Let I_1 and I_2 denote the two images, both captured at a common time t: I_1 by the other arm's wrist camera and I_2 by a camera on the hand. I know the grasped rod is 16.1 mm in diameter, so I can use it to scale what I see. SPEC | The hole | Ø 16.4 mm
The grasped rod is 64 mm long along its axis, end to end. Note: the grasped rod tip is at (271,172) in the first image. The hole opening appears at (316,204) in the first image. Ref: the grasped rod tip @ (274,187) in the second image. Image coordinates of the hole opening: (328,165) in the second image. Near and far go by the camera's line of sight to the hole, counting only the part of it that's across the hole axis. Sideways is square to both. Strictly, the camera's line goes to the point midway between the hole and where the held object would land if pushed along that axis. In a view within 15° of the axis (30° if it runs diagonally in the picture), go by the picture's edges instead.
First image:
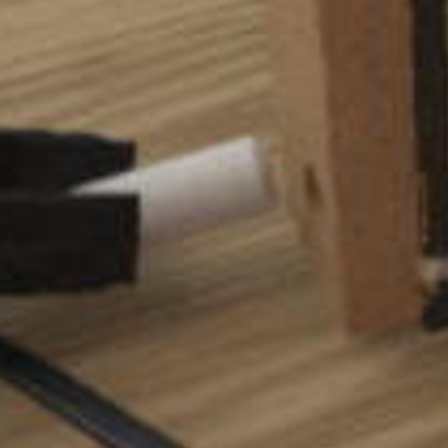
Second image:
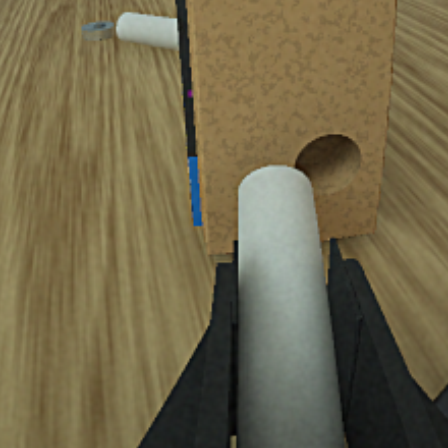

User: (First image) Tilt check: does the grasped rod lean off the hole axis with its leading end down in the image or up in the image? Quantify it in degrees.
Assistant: Up, 3°
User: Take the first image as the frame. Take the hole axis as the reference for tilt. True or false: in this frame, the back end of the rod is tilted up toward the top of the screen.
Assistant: False
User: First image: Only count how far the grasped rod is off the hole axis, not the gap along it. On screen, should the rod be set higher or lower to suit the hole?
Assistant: lower
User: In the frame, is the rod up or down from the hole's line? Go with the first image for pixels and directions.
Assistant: It's up from the line in the frame.
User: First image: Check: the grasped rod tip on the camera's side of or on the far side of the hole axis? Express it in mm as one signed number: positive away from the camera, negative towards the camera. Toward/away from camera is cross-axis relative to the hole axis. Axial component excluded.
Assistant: 11.0
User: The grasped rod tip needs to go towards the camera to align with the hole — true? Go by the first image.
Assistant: Yes
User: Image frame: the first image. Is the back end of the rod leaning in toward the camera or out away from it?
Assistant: away
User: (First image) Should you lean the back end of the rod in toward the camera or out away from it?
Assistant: toward
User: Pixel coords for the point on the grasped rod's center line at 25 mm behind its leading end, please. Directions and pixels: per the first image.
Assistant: (153,207)
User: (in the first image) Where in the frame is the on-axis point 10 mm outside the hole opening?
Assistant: (267,217)
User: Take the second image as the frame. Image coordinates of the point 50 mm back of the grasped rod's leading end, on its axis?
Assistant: (288,400)
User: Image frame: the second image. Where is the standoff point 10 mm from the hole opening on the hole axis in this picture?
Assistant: (341,189)
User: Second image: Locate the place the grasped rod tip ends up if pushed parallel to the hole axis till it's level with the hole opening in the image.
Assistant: (269,174)
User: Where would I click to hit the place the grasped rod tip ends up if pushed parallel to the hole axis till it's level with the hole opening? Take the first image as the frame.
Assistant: (296,166)
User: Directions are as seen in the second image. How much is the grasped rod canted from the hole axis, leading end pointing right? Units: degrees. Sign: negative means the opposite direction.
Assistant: 11
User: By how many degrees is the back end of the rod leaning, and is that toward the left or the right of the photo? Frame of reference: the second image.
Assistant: 11°, toward the left.
